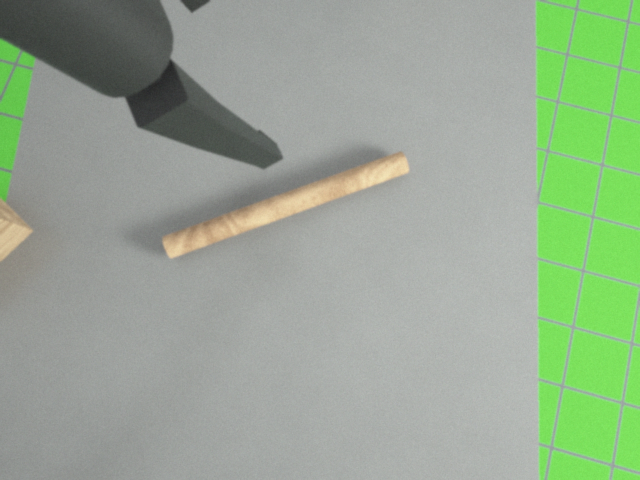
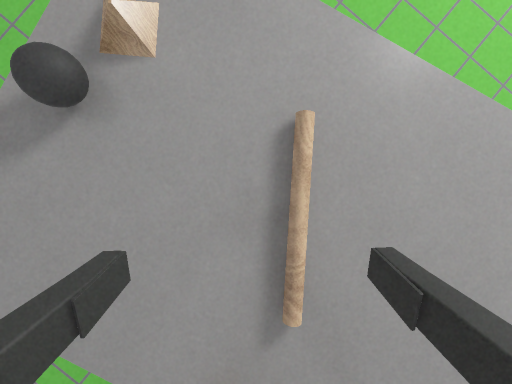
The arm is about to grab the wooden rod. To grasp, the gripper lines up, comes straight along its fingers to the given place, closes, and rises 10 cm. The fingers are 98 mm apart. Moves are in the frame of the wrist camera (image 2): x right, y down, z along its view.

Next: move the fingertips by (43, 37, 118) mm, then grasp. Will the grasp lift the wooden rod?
No.

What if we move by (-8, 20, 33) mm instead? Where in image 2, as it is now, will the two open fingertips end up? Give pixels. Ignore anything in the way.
(148, 282) and (325, 280)

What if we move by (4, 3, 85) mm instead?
(196, 233) and (320, 232)
